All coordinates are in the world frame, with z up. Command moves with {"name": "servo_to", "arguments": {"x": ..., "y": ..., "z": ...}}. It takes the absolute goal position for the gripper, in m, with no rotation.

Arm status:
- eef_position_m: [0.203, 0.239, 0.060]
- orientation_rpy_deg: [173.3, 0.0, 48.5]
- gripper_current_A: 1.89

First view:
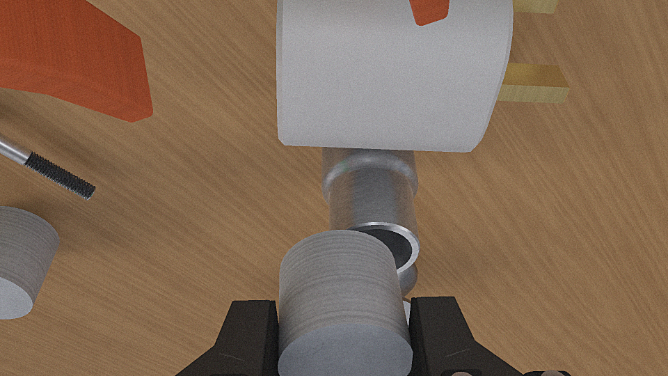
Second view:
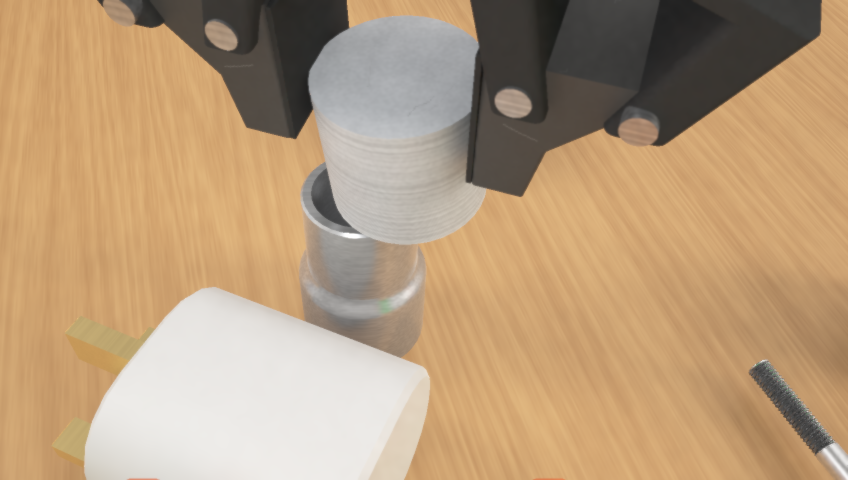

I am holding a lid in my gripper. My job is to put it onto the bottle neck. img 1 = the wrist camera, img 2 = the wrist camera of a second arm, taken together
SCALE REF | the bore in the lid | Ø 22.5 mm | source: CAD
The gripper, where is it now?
[0.203, 0.239, 0.060]
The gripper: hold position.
{"name": "servo_to", "arguments": {"x": 0.203, "y": 0.239, "z": 0.060}}
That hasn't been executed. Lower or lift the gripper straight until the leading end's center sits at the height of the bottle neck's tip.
{"name": "servo_to", "arguments": {"x": 0.203, "y": 0.239, "z": 0.056}}
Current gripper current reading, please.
1.89 A
